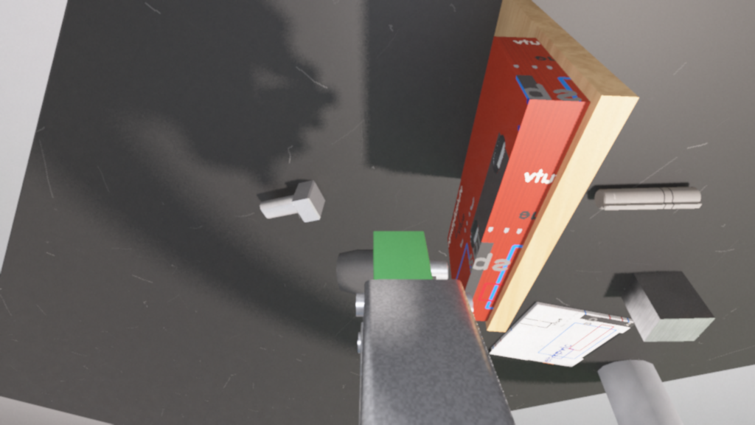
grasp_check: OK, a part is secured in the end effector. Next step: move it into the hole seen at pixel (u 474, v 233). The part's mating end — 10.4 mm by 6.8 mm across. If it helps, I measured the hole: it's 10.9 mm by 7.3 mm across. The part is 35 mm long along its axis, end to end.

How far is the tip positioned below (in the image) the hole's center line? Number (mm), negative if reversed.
14.5

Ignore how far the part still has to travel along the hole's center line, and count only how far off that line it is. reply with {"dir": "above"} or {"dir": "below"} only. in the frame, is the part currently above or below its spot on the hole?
{"dir": "below"}

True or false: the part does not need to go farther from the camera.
False

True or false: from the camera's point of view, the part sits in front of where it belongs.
True

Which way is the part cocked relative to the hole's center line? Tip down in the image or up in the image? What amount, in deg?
3 degrees up

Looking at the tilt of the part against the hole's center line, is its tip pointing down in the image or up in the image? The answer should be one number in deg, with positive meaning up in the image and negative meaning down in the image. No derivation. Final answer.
3

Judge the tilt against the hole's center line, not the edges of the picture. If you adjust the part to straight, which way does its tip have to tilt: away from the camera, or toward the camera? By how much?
Away from the camera, 4 degrees

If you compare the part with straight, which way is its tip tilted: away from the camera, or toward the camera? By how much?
Toward the camera, 4 degrees
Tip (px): x=446, y=274
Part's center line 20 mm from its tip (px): x=385, y=273
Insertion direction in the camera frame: [1.00, 0.06, -0.05]
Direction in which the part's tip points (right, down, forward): [0.99, 0.01, -0.10]
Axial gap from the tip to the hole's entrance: 11.0 mm
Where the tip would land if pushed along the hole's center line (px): x=480, y=277
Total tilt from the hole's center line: 4 degrees
